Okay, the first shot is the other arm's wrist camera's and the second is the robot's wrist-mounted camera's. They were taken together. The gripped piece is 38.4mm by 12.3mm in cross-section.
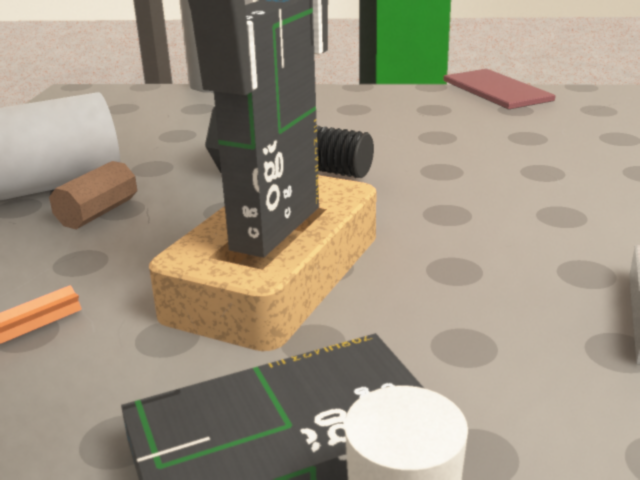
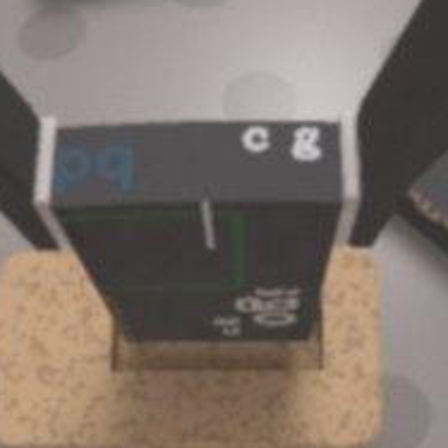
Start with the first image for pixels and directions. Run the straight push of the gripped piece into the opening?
Yes. It's lined up and straight, so slide it straight in.
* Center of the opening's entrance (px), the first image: (271, 232)
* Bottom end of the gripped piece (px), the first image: (276, 227)
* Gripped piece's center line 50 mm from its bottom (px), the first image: (267, 74)
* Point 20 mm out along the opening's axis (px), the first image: (267, 175)
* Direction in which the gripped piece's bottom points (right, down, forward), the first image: [0.02, 0.89, 0.46]
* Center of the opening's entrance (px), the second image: (216, 326)
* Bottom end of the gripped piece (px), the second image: (217, 313)
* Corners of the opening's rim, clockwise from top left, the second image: (112, 286), (322, 284), (323, 371), (109, 371)
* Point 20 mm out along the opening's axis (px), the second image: (212, 297)
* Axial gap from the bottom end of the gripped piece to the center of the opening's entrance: 2.2 mm
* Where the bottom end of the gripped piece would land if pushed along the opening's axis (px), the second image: (217, 316)
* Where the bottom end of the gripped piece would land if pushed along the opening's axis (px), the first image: (276, 233)
